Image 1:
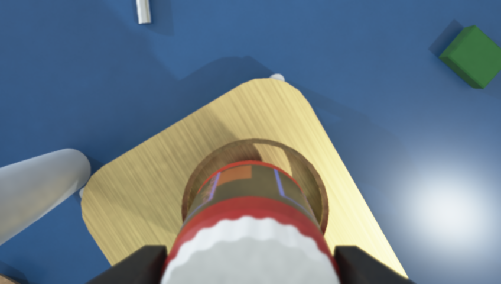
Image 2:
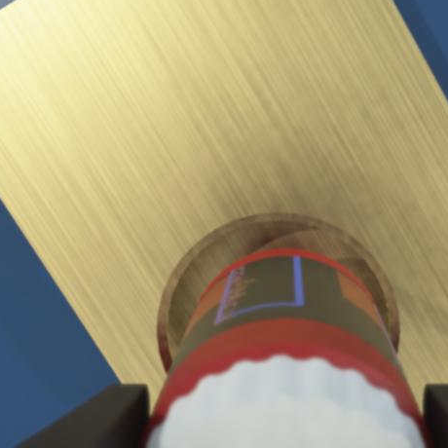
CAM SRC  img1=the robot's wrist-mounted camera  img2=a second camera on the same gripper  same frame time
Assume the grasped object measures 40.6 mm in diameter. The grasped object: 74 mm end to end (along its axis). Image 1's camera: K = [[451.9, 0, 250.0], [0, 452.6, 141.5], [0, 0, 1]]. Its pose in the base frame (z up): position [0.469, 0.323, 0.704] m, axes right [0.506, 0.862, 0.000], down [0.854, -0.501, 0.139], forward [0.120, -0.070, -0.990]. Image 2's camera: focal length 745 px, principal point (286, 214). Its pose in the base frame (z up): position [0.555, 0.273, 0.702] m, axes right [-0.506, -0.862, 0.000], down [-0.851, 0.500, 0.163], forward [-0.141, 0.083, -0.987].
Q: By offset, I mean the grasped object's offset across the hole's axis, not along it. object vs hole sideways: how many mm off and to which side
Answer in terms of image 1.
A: 1.7 mm, left
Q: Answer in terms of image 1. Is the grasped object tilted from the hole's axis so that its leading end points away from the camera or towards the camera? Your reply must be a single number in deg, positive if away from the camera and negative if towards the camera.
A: 0
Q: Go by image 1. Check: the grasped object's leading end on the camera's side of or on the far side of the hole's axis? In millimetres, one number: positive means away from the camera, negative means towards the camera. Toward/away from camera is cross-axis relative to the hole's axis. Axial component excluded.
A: 0.1
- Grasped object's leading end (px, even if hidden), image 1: (250, 216)
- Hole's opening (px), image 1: (255, 211)
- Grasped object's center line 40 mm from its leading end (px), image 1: (250, 262)
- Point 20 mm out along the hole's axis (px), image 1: (255, 230)
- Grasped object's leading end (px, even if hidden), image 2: (286, 340)
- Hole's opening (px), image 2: (278, 332)
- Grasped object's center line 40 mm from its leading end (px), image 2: (286, 423)
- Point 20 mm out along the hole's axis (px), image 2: (277, 365)
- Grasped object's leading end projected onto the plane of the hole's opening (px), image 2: (286, 331)
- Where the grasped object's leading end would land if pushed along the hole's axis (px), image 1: (250, 212)
